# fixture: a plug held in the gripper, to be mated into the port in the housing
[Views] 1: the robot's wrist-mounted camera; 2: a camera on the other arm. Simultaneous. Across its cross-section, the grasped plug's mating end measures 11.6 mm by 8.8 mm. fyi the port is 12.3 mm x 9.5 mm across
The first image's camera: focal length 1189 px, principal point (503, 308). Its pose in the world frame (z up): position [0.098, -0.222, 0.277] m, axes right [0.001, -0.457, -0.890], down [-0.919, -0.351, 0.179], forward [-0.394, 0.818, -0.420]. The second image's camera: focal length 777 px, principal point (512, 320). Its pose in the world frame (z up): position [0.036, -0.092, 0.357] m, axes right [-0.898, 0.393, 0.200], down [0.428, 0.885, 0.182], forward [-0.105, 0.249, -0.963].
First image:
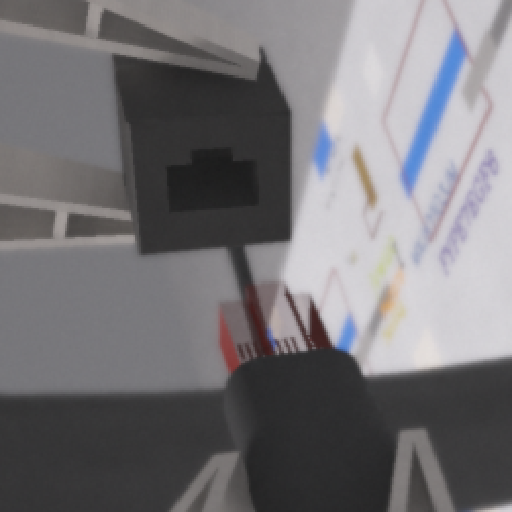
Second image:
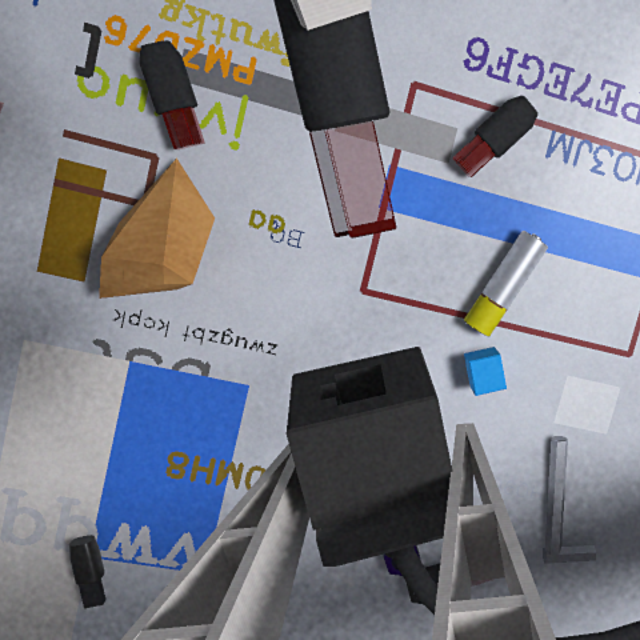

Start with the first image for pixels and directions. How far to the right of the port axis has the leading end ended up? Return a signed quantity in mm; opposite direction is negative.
1.3

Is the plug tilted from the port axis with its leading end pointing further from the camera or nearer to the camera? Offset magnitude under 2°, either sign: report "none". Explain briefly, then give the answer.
If it were straight, the plug would be seen about 37° from end-on
It's seen about 37° from end-on
Its rear end leans 37 - 37 = 0°
Answer: none

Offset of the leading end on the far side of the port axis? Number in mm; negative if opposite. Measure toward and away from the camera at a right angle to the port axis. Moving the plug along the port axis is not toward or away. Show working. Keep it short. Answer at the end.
The first image: leading end at (264, 317), port at (213, 186)
The second image: leading end at (372, 227), port at (359, 383)
Let g be the gap along the axis, d the offset away from the first image's camera, and s the offset to the right in the first image
s ≈ 1.3 mm
In the first image it looks 17.7 mm out along the axis: 0.51 g + 0.86 d - 0.01 s = 17.7
In the second image it looks 21.7 mm out along the axis: 0.93 g + 0.06 d + 0.37 s = 21.7
Solving: g = 22.3 mm, d = 7.3 mm
Answer: 7.3

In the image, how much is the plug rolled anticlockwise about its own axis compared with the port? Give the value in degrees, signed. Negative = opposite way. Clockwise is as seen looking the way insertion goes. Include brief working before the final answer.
Across its leading end, its midline runs from (218, 322) to (308, 311)
Matched to the port, that would run from (218, 323) to (308, 311)
So it's rolled about 1° clockwise
Answer: -1

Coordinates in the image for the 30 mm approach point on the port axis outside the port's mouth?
(251, 310)

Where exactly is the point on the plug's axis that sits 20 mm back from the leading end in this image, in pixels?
(302, 414)

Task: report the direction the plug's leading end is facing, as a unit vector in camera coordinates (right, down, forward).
[-0.37, -0.56, 0.74]

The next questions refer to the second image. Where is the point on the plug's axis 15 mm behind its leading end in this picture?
(348, 123)

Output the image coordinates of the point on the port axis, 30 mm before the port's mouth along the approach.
(312, 187)

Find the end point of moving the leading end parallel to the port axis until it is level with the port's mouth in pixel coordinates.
(402, 366)

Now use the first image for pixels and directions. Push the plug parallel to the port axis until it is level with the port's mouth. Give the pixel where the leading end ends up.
(236, 226)

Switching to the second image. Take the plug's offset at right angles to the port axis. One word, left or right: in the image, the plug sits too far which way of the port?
right

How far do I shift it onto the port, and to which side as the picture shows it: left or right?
6.9 mm to the left
